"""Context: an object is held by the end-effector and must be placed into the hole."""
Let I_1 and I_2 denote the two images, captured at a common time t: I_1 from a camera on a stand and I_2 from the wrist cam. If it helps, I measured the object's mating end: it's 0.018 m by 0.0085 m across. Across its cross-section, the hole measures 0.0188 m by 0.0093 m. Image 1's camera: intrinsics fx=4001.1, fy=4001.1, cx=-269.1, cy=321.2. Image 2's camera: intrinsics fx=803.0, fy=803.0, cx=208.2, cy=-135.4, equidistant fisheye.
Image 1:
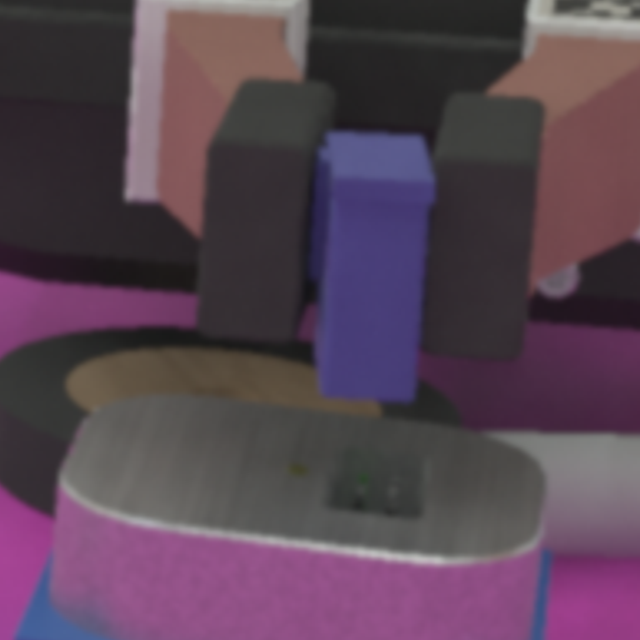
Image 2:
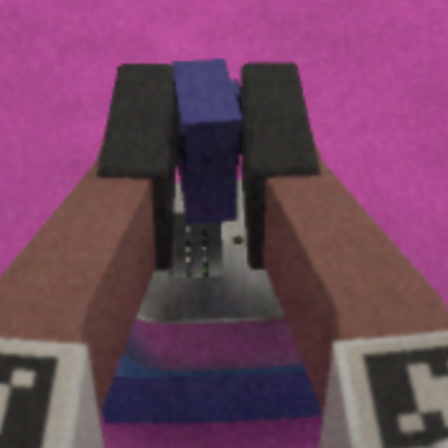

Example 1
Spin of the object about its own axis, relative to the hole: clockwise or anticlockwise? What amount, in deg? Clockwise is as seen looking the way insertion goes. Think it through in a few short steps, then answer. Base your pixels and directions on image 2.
Across its bottom, its midline runs from [181, 193] to [230, 189]
Matched to the hole, that would run from [181, 191] to [231, 191]
So it's rolled about 6° anticlockwise
Final answer: anticlockwise, 6°
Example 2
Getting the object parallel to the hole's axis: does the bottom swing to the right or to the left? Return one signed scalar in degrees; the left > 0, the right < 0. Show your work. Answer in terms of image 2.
Bottom at [206, 191]
20 mm back along its center line: [204, 93]
If it were straight, that would be at [200, 91]
The difference has a component of 4.6 px to the right
At about 6.28 px/mm, that's 4.6 / 6.28 = 0.7 mm
Its top leans asin(0.7 / 20) = 2° that way, so its bottom points to the left
Final answer: -2
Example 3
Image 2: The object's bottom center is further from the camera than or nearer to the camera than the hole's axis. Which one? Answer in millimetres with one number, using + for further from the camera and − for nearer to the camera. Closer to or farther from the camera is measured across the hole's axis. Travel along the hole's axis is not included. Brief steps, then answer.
Image 2: bottom at [206, 191], hole at [195, 242]
Image 1: bottom at [363, 374], hole at [377, 481]
Let g be the gap along the axis, d the offset away from image 2's camera, and s the offset to the right in image 2
s ≈ 2.4 mm
In image 2 it looks 8.8 mm out along the axis: 0.77 g + 0.64 d - 0.01 s = 8.8
In image 1 it looks 9.8 mm out along the axis: 0.95 g - 0.32 d = 9.8
Solving: g = 10.6 mm, d = 1.0 mm
Final answer: 1.0
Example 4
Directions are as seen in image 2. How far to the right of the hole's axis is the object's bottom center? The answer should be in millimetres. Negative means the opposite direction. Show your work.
Bottom at [206, 191], hole at [195, 242]
Gap along the axis ≈ 10.6 mm
Pushed straight in, it lands at [209, 238]
Its miss has a component of 13.6 px to the right
Scale that way ≈ 5.68 px/mm
Offset = 13.6 / 5.68 = 2.4 mm
Final answer: 2.4
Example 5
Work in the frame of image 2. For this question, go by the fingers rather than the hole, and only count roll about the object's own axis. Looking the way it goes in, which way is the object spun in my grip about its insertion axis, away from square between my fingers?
Counterclockwise
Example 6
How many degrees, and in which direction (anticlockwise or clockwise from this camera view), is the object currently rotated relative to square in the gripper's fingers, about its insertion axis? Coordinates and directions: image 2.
6°, anticlockwise
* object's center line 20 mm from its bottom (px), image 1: [378, 165]
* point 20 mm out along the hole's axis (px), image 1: [400, 278]
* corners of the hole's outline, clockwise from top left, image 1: [335, 445], [432, 457], [421, 520], [319, 507]
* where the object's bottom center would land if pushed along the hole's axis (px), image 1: [351, 482]
